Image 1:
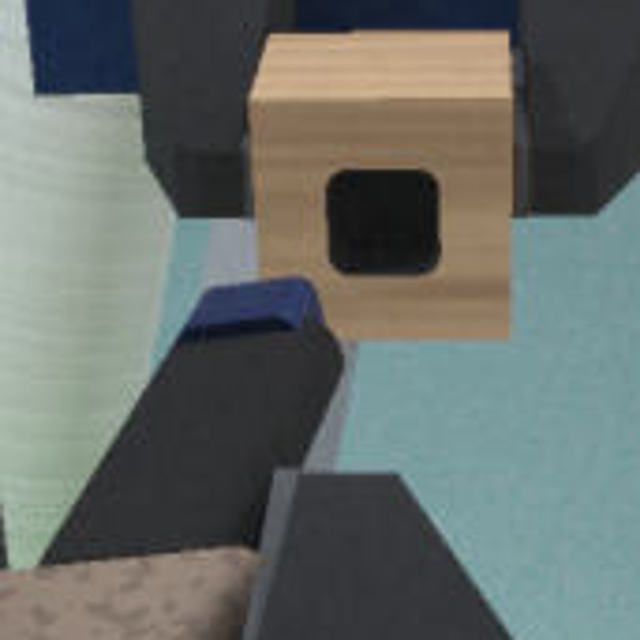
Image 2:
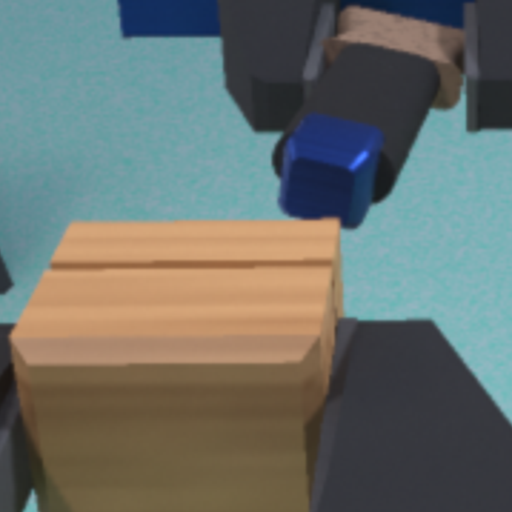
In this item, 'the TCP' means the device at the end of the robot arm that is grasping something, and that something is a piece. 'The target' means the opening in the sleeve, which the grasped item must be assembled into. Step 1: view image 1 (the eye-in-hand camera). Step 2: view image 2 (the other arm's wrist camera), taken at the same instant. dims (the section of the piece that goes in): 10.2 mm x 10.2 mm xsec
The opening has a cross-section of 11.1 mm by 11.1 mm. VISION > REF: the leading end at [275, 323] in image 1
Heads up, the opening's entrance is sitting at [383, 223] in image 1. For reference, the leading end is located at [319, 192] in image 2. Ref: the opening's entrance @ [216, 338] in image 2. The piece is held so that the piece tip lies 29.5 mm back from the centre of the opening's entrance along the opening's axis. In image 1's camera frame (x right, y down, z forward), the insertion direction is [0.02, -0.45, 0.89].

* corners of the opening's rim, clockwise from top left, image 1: [324, 169], [439, 168], [441, 275], [328, 276]
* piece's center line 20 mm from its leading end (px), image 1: [217, 436]
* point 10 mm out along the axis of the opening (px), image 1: [379, 262]
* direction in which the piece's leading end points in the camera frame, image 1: [0.15, -0.47, 0.87]
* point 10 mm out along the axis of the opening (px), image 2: [229, 291]
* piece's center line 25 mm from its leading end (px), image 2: [362, 118]
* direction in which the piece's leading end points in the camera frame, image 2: [-0.14, 0.43, -0.89]
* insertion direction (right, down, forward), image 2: [0.00, 0.46, -0.89]
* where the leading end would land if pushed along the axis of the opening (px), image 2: [295, 314]
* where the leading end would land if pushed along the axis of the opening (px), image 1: [302, 199]
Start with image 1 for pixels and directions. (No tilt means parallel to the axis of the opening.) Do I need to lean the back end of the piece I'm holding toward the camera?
Yes.
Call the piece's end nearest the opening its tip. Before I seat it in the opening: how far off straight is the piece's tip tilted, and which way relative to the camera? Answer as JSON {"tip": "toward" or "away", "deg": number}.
{"tip": "toward", "deg": 3}
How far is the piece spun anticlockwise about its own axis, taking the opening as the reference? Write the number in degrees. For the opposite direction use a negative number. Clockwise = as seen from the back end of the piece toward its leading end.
11
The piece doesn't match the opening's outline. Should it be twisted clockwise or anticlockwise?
clockwise
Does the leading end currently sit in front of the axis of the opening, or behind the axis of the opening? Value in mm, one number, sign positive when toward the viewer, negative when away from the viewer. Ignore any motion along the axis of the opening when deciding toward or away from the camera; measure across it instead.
1
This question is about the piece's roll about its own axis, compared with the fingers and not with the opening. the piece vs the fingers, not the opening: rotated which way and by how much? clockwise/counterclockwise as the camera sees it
counterclockwise, 11°
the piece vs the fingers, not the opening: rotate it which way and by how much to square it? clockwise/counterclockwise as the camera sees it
clockwise, 11°
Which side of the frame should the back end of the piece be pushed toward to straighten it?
Right
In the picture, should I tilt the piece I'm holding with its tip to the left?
Yes
